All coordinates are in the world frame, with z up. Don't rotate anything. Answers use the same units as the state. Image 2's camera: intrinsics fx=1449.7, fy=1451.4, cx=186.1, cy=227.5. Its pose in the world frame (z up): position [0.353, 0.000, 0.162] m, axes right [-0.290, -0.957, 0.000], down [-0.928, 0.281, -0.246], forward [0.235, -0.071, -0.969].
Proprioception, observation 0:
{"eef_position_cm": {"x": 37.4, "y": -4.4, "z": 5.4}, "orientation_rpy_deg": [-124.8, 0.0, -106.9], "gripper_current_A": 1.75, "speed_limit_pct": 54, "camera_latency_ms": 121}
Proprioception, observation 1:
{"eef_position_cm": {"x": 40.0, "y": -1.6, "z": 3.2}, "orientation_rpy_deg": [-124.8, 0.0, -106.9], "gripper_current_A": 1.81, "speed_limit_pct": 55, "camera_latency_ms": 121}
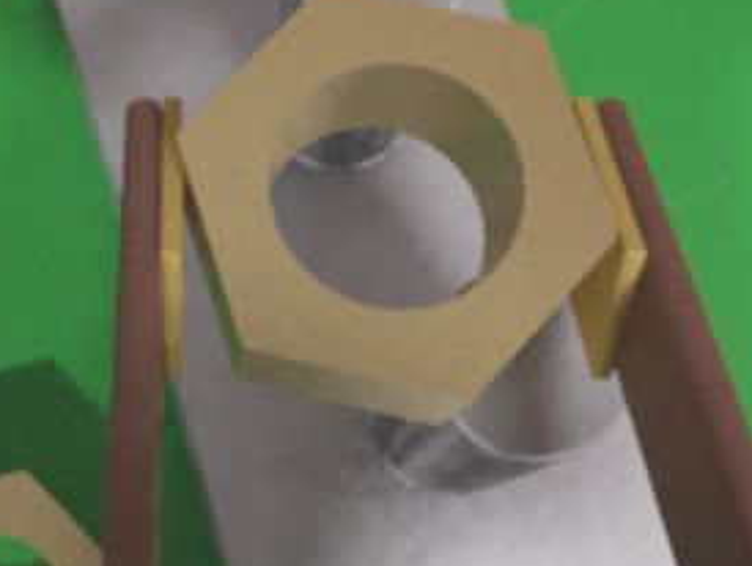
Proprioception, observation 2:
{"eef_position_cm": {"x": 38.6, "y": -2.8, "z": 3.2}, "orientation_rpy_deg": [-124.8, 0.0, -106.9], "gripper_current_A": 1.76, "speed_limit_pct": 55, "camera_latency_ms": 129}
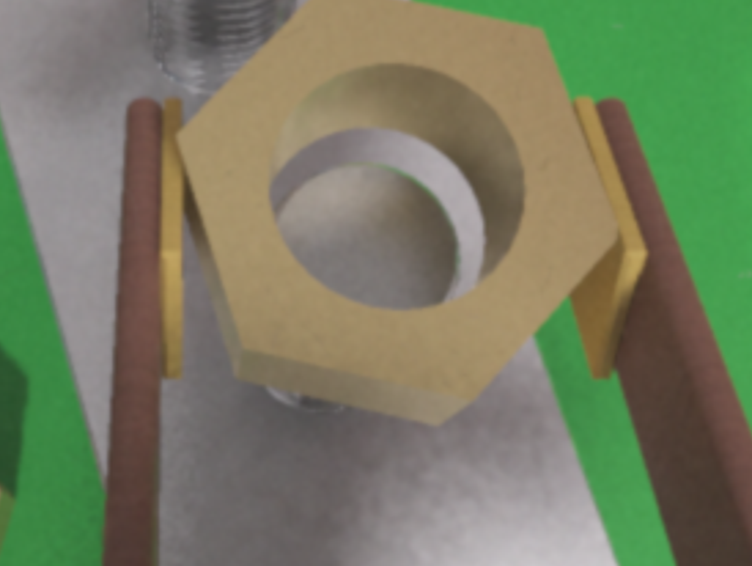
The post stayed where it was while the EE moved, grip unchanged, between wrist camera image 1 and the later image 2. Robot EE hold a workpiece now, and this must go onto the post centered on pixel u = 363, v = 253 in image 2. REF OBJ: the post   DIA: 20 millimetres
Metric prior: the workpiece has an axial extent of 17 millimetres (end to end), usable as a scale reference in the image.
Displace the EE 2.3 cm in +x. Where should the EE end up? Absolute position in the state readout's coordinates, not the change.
{"x": 40.9, "y": -2.8, "z": 3.2}
